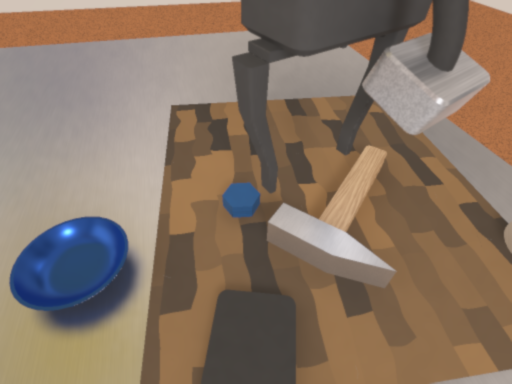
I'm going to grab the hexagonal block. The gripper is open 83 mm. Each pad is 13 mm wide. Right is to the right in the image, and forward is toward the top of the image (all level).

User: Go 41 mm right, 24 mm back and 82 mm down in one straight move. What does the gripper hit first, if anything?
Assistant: The hammer
